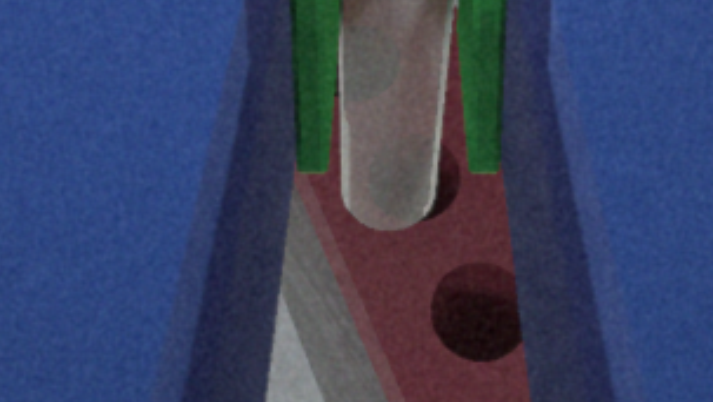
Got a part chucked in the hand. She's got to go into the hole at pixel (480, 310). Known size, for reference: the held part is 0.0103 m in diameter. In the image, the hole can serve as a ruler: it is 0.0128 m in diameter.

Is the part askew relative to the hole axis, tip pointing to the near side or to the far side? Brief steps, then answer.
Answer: If it were straight, the part would be seen about 25° from end-on
It's seen about 28° from end-on
Its rear end leans 28 - 25 = 3° to the far side, so its tip points to the near side
Final answer: Near side

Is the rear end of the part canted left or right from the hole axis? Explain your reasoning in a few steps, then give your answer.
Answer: Tip at (388, 191)
30 mm back along its center line: (394, 33)
If it were straight, that would be at (372, 49)
The difference has a component of 22.7 px right
At about 10.94 px/mm, that's 22.7 / 10.94 = 2.1 mm
Its rear end leans asin(2.1 / 30) = 4° that way, so its tip points left
Final answer: Right

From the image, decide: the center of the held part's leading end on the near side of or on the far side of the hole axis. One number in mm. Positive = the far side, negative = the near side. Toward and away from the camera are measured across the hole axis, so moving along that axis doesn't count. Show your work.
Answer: Tip at (388, 191), hole at (480, 310)
Gap along the axis ≈ 30.9 mm
Pushed straight in, it lands at (399, 293)
Its miss has a component of 20.3 px to the far side
Scale that way ≈ 7.77 px/mm
Offset = 20.3 / 7.77 = 2.6 mm
Final answer: 2.6

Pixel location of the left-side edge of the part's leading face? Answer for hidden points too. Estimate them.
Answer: (346, 191)

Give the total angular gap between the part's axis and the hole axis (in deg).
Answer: 5
